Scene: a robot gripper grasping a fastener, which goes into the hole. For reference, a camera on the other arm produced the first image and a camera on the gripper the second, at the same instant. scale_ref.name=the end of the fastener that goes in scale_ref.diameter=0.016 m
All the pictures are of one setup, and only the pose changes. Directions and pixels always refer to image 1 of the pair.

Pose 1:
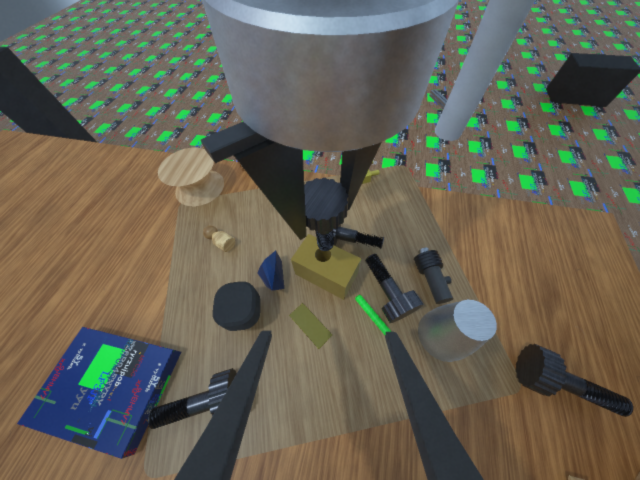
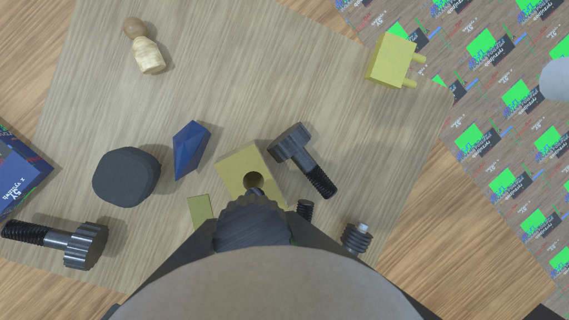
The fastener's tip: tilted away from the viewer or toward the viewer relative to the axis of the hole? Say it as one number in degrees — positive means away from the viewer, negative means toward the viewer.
2
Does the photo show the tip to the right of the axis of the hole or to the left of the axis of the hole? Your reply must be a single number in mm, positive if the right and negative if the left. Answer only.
3.0
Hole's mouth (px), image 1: [323, 254]
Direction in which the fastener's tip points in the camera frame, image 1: [0.06, 0.49, 0.87]

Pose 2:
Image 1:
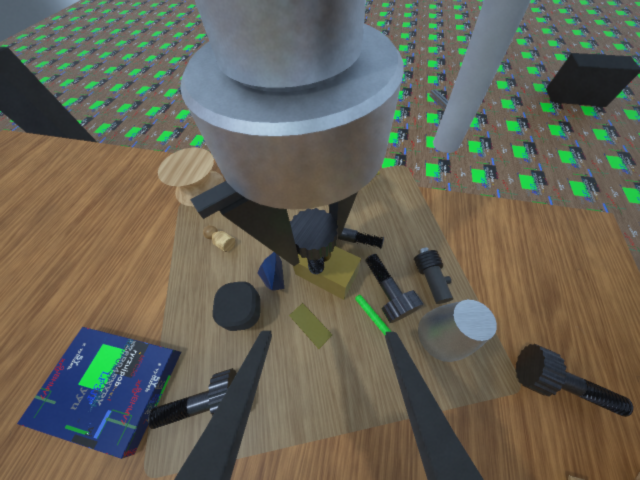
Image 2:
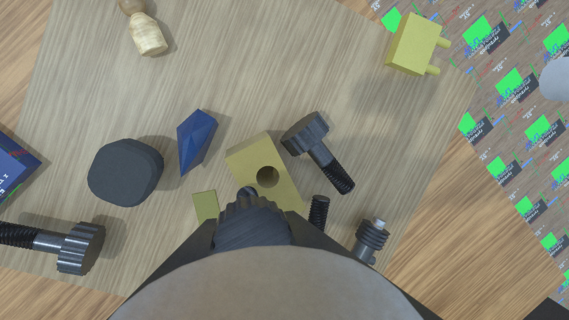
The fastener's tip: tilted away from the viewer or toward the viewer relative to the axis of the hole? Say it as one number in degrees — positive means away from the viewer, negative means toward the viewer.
0
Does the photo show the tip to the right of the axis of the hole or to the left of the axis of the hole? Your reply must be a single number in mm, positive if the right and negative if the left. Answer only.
-8.0
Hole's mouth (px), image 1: [323, 254]
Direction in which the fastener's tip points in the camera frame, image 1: [0.03, 0.52, 0.85]
